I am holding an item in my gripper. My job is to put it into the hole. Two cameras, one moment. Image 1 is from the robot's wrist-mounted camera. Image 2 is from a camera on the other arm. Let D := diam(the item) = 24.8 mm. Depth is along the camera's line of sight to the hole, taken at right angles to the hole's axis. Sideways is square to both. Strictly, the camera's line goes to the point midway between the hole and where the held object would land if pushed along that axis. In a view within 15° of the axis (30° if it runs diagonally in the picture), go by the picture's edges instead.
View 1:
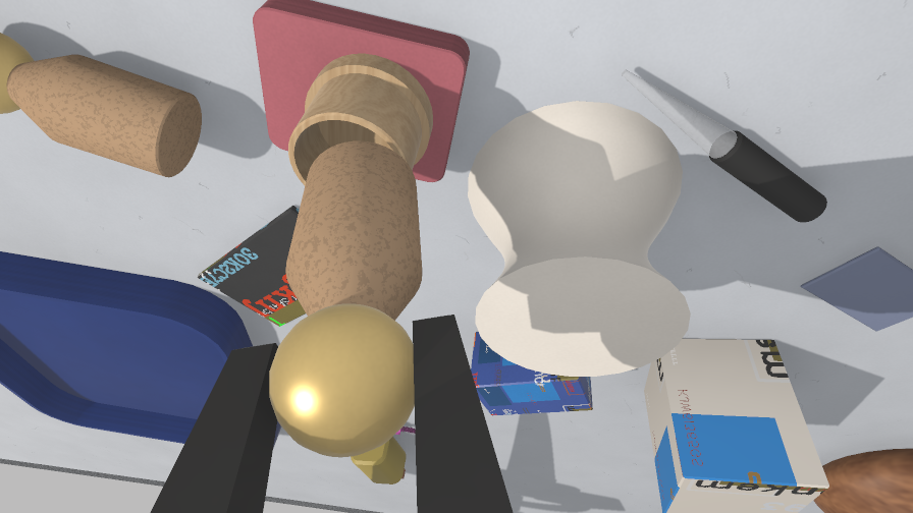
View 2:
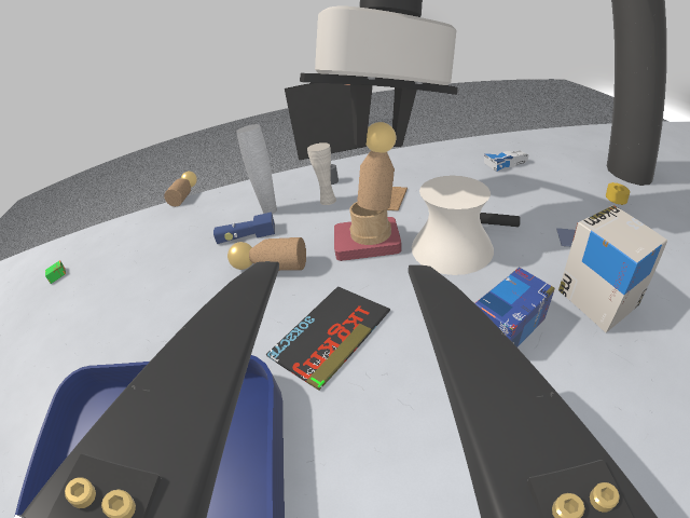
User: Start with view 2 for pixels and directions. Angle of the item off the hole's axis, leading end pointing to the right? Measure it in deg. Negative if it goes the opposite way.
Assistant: -11

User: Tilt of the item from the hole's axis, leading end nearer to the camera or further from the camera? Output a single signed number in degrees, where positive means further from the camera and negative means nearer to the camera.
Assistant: -8

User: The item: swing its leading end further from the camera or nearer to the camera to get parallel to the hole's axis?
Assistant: further

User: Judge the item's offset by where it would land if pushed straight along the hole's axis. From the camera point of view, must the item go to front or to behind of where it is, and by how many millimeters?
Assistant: To behind, 2 mm

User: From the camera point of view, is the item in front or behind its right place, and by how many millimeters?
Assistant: In front, 2 mm
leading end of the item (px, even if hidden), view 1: x=362, y=188
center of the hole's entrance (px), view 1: x=348, y=168
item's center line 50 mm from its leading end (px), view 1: x=347, y=372
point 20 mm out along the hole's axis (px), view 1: x=321, y=228
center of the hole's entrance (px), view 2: x=368, y=207
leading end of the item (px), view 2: x=373, y=204
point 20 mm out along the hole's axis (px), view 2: x=365, y=183
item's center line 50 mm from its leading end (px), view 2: x=380, y=138
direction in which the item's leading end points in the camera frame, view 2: [-0.06, 0.87, 0.49]
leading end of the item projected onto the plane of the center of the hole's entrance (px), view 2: x=374, y=208
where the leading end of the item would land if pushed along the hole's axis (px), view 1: x=366, y=180
